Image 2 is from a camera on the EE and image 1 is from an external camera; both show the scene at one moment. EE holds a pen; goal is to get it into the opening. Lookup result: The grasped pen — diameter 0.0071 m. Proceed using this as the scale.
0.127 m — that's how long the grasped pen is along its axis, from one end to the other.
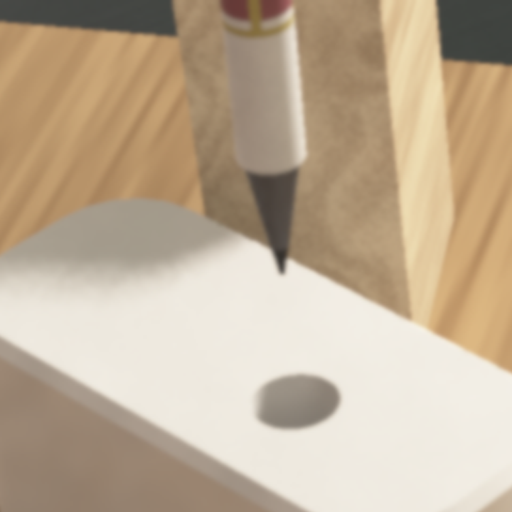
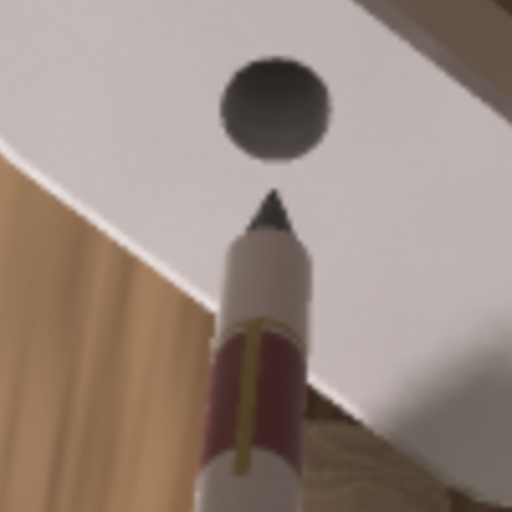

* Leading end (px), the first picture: (282, 273)
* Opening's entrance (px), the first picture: (295, 401)
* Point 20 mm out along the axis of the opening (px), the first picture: (275, 250)
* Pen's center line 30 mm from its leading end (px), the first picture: (258, 22)
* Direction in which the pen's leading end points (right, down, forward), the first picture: [-0.01, 0.79, 0.61]
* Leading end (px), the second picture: (273, 193)
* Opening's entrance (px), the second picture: (276, 110)
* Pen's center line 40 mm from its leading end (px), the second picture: (254, 426)
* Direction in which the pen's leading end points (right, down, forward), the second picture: [0.02, -0.38, 0.93]
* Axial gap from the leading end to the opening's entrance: 15.9 mm
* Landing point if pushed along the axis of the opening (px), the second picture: (275, 127)
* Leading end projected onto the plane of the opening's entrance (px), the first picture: (297, 392)
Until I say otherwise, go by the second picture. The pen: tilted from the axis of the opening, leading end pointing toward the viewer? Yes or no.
Yes
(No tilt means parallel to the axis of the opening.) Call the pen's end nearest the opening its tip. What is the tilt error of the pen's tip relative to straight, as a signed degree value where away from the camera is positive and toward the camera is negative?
-2°
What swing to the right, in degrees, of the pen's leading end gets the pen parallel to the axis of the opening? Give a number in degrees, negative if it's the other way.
-1
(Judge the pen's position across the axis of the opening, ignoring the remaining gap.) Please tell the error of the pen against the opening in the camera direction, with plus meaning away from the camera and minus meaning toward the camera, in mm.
+1.7 mm
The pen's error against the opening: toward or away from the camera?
Away
